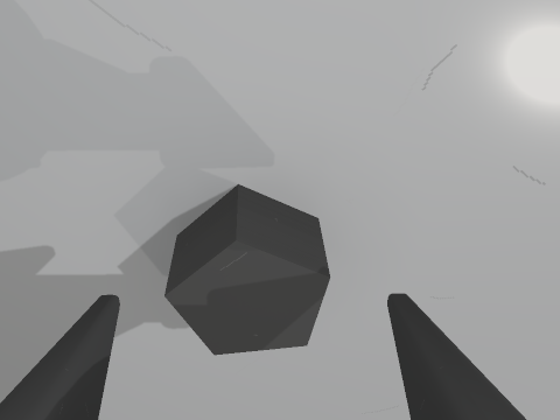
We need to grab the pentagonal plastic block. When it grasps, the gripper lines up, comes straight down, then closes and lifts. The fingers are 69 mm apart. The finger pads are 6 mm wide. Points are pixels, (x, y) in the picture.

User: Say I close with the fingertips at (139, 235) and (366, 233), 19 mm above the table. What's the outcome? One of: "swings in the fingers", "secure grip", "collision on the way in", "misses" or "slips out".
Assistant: slips out
